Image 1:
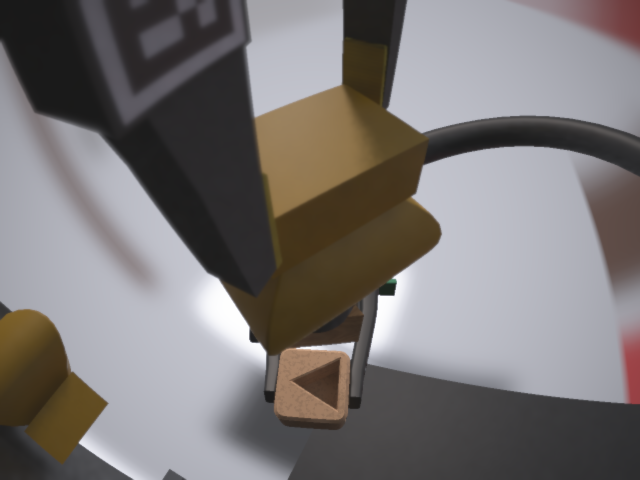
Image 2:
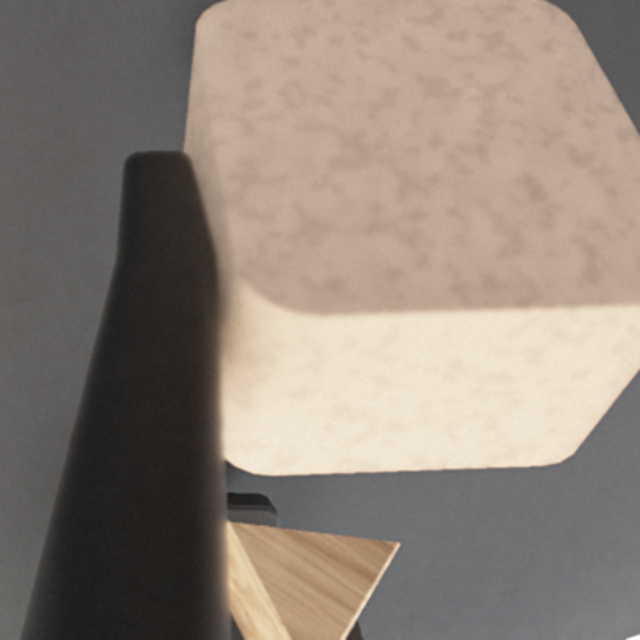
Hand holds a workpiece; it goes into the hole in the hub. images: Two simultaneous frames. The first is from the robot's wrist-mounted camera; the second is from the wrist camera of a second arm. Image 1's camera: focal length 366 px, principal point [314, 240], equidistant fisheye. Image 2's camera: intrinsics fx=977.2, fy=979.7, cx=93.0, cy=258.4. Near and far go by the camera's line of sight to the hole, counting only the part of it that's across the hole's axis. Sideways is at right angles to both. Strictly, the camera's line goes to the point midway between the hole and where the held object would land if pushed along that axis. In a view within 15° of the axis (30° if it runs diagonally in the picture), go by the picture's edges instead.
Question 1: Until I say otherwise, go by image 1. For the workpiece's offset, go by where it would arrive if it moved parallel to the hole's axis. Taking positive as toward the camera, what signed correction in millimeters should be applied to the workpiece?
+7.3 mm
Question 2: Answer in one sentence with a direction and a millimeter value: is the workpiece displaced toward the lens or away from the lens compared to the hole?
It is displaced 7.3 mm away from the lens.
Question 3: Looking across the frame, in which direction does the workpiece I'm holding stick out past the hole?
To the left.
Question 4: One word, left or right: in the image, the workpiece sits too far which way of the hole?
left
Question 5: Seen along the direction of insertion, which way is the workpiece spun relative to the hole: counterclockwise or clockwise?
It's spun counterclockwise.
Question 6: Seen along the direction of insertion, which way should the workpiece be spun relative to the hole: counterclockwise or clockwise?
It should be spun clockwise.
